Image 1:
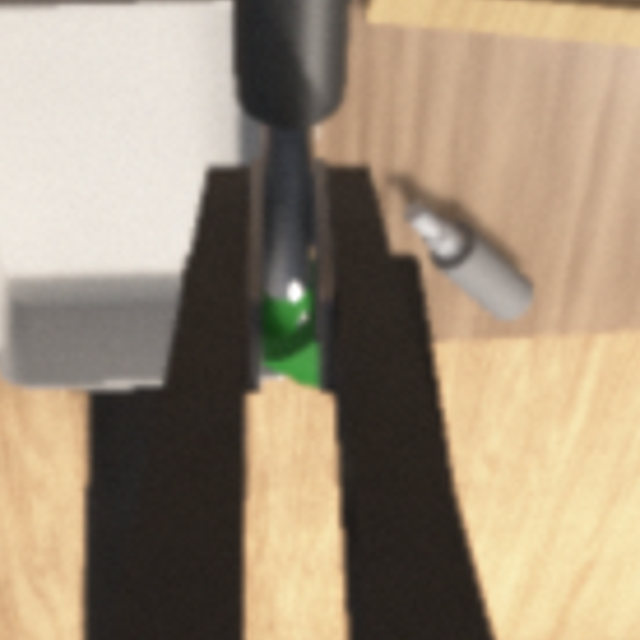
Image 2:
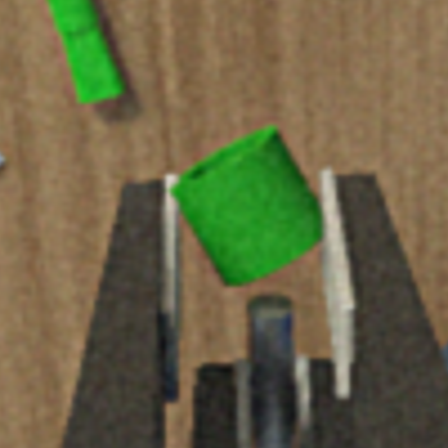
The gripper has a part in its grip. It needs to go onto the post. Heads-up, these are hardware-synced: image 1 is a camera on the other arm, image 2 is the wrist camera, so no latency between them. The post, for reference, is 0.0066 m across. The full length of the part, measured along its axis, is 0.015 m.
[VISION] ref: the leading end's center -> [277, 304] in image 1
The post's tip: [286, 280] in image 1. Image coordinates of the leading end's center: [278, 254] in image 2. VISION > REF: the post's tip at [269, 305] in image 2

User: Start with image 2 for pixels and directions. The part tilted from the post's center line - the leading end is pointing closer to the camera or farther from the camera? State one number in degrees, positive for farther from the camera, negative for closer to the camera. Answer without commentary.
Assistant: -16

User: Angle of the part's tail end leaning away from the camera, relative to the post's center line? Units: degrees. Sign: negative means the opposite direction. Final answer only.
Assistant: 16

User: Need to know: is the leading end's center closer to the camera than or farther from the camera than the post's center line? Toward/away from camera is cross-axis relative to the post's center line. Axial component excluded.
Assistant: Farther

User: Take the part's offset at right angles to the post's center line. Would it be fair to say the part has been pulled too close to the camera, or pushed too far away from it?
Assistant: pushed

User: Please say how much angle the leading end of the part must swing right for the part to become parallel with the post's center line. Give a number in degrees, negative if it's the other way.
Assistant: -29
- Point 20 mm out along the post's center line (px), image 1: [285, 363]
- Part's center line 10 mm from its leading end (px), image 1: [308, 325]
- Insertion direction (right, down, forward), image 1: [0.00, -0.64, -0.77]
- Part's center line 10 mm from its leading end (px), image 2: [240, 190]
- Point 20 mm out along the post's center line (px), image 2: [267, 174]
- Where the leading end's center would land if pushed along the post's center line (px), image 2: [278, 300]
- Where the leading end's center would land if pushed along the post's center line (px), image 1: [277, 273]

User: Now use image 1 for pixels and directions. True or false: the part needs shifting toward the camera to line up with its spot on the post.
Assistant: True
